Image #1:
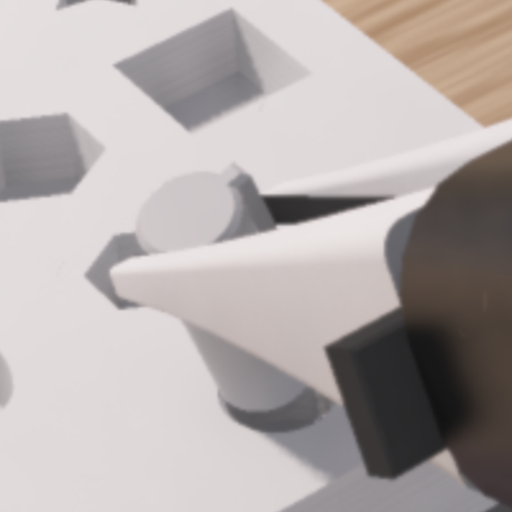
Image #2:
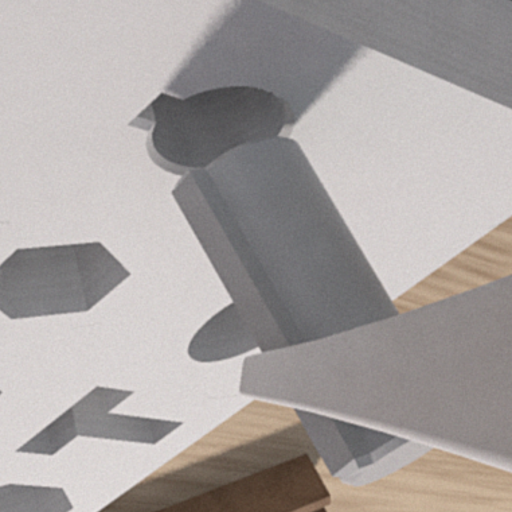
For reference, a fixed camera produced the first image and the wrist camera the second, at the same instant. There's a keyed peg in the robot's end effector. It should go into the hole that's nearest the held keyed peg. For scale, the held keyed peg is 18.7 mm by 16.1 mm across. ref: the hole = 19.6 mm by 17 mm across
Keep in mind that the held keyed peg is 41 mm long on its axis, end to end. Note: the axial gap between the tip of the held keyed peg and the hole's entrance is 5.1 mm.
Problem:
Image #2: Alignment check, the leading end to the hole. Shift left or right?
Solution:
Left

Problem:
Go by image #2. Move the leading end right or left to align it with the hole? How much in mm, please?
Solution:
1.0 mm left

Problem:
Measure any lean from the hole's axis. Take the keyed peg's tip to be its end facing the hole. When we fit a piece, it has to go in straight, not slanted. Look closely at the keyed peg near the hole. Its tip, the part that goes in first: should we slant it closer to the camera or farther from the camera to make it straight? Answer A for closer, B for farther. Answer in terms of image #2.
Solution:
B

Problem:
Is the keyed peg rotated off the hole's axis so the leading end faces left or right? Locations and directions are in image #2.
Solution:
Left

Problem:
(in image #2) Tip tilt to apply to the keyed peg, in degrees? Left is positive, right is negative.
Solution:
-13.8°

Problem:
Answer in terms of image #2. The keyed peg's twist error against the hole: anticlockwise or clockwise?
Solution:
The twist error is anticlockwise.

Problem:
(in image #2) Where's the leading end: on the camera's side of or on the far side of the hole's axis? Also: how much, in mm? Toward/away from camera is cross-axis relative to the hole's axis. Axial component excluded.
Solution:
1.2 mm to the far side

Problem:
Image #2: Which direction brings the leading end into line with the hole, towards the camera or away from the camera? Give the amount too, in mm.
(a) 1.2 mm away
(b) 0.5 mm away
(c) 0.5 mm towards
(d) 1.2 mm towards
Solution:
d

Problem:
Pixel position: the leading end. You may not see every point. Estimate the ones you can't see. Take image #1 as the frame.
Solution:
(267, 369)

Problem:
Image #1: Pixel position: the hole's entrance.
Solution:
(278, 390)

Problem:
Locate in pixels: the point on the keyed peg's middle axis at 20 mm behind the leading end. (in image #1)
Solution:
(229, 296)

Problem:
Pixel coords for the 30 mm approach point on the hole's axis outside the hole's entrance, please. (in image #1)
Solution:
(261, 241)

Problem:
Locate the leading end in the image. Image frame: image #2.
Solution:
(239, 170)

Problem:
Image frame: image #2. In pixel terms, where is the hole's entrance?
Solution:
(221, 133)

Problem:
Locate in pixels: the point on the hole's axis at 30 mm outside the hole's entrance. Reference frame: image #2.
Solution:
(278, 342)

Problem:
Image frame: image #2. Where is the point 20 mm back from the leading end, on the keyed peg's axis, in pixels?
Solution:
(317, 304)

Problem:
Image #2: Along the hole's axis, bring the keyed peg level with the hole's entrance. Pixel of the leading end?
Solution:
(230, 137)

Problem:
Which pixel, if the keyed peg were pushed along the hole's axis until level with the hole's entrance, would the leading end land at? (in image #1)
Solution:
(270, 394)

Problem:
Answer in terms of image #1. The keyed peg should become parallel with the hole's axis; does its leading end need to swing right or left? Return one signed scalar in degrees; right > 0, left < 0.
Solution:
-12.2
